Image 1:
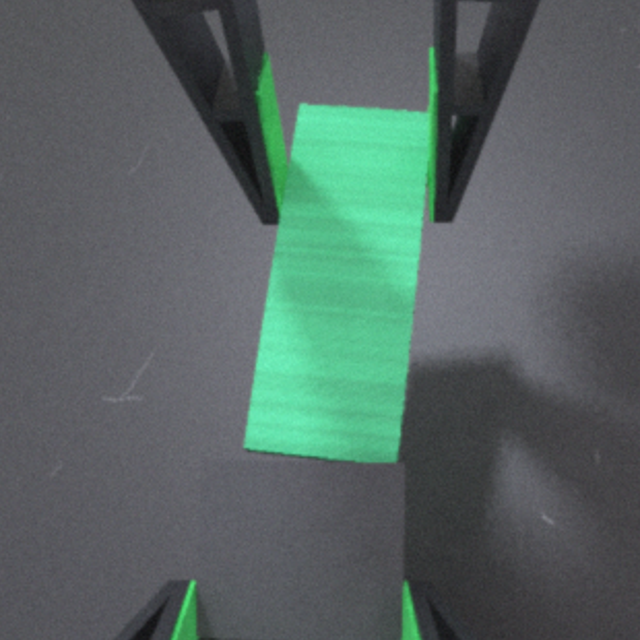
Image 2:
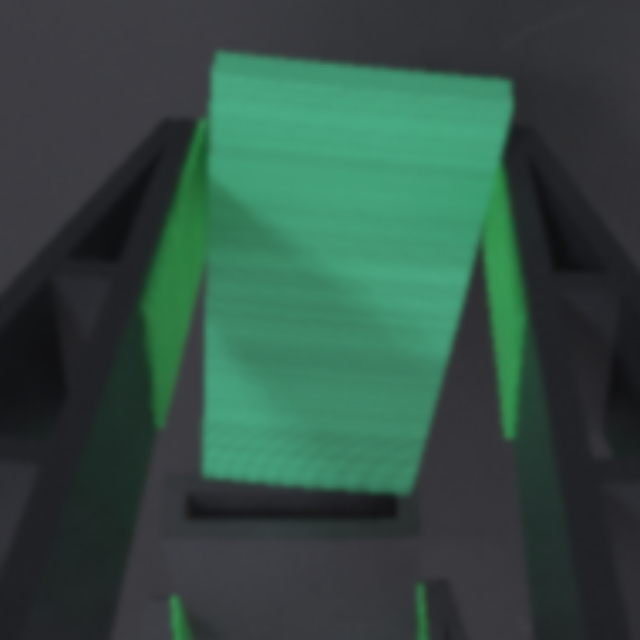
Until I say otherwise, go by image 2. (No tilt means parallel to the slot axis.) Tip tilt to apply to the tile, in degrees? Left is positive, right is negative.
-6°

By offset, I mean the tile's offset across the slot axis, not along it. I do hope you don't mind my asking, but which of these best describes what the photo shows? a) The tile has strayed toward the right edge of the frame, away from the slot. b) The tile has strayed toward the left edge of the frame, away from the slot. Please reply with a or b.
a

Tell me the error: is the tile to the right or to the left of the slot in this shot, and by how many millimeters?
To the right, 2.7 millimeters

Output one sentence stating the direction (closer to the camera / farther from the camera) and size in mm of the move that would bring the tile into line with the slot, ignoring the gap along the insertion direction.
Move it 3.8 mm closer to the camera.

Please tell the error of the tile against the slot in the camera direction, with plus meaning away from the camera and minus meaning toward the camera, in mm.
+3.8 mm

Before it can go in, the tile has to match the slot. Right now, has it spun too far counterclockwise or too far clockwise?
clockwise
